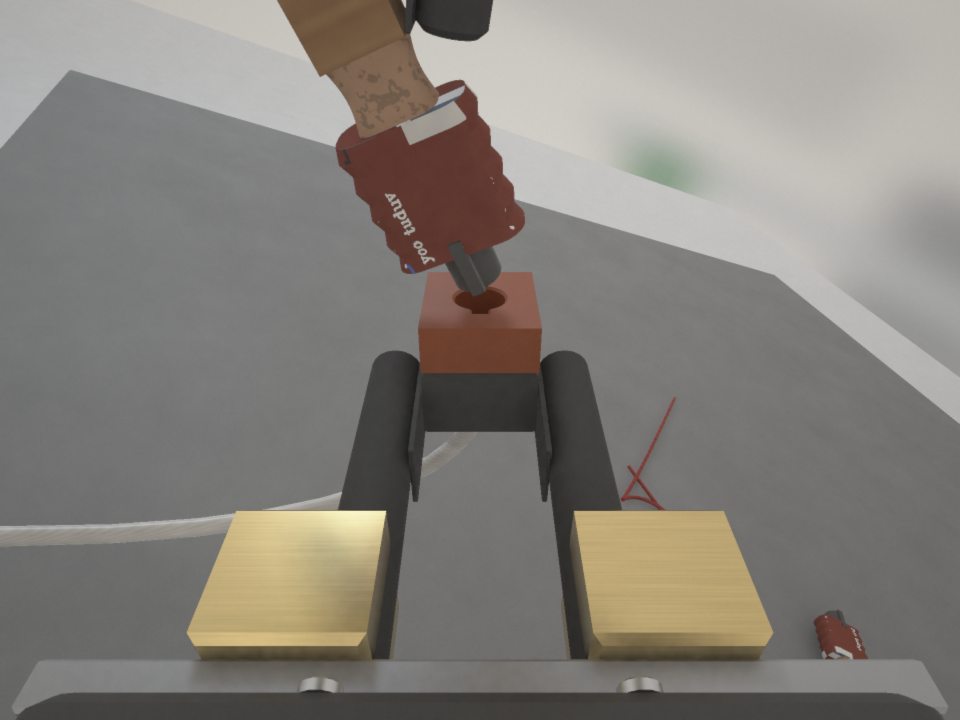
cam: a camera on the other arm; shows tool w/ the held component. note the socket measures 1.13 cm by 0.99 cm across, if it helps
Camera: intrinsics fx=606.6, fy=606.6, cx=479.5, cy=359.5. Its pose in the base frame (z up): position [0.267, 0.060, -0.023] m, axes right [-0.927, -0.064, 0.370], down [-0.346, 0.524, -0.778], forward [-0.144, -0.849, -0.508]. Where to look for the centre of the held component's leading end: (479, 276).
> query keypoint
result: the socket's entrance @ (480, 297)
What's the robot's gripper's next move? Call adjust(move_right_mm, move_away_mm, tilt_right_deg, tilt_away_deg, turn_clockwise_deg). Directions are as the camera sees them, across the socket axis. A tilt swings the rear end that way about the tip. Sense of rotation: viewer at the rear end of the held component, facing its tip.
adjust(0.1, 2.4, 22, 10, -2)
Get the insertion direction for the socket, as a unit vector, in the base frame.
[-0.37, 0.00, -0.93]
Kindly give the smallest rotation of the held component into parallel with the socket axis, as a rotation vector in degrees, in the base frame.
[10, -22, -4]
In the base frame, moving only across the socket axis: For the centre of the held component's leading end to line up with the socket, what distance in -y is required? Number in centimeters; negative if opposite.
0.24
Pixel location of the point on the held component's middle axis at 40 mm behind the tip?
(373, 63)
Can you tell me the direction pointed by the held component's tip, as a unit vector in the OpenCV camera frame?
[0.38, 0.69, 0.62]
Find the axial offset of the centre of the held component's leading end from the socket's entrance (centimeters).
0.55 cm
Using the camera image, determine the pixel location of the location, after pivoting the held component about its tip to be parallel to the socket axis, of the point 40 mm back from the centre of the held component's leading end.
(479, 31)
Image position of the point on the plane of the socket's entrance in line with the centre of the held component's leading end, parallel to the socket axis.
(479, 303)
